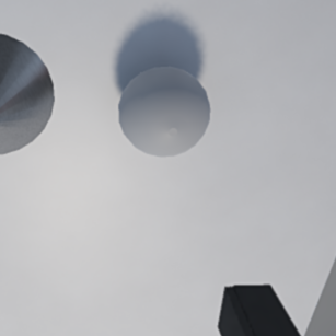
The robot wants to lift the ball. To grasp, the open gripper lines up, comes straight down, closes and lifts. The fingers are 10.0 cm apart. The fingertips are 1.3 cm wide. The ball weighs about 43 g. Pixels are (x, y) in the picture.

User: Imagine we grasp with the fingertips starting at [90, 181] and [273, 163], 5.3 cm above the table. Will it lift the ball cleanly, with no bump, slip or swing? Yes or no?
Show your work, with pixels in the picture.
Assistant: Way in: clear.
Between the pads: nothing. They close 0.9 cm short of it.
Answer: No
